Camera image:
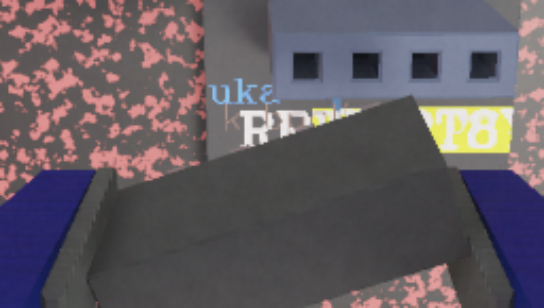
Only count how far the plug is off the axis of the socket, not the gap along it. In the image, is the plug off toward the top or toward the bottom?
Bottom

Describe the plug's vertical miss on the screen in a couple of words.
Too far down

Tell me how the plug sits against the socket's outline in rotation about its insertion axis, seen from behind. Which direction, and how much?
Counterclockwise, 19 degrees

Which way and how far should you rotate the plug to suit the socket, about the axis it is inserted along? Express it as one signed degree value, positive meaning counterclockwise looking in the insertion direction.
-19°

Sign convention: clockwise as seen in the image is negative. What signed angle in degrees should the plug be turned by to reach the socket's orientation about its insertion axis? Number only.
-19

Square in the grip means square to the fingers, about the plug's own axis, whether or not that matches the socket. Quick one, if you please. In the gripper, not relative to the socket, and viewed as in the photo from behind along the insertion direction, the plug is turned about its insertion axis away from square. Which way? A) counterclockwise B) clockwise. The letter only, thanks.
A

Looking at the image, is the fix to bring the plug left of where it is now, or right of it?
The fix is to bring it right.
